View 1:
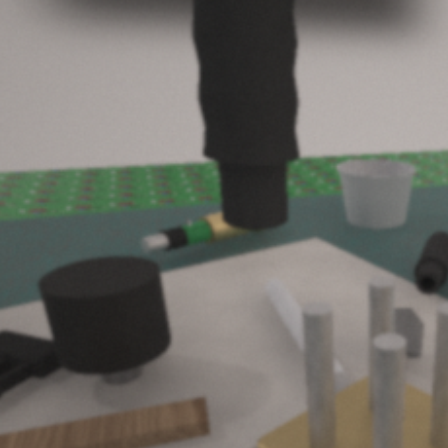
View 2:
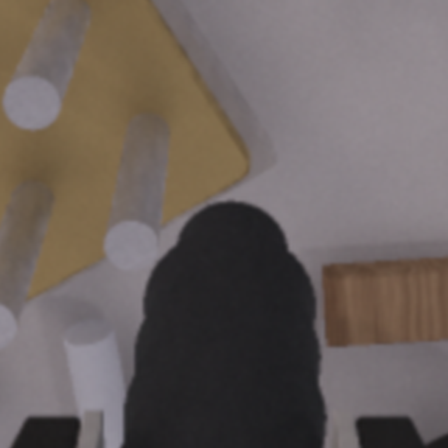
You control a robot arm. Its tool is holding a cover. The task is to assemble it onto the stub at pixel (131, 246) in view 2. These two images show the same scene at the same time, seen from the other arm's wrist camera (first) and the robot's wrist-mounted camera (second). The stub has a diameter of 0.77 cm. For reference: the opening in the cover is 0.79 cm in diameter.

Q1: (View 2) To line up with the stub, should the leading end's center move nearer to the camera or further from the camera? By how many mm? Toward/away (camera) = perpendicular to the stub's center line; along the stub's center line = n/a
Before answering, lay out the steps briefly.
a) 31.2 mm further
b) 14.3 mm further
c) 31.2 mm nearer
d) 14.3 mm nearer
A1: View 2: leading end at (232, 251), stub at (131, 246)
View 1: leading end at (256, 220), stub at (317, 308)
Let g be the gap along the axis, d the offset away from view 2's camera, and s the offset to the right in view 2
s ≈ 12.8 mm
In view 2 it looks -0.9 mm out along the axis: 0.45 g + 0.89 d - 0.07 s = -0.9
In view 1 it looks 18.8 mm out along the axis: 0.9 g + 0.44 d - 0.03 s = 18.8
Solving: g = 28.3 mm, d = -14.3 mm
So: b
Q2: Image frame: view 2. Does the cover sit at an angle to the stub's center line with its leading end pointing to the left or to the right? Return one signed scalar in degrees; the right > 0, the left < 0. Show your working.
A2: Leading end at (232, 251)
30 mm back along its center line: (225, 393)
If it were straight, that would be at (235, 397)
The difference has a component of 9.9 px to the left
At about 10.69 px/mm, that's 9.9 / 10.69 = 0.9 mm
Its tail end leans asin(0.9 / 30) = 2° that way, so its leading end points to the right
So: +2
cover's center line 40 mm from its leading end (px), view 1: (244, 3)
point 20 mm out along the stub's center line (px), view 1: (314, 234)
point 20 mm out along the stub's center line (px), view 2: (121, 317)
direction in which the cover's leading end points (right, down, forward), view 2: [0.03, -0.28, 0.96]
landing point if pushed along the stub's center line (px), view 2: (229, 158)
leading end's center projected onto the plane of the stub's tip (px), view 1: (266, 339)
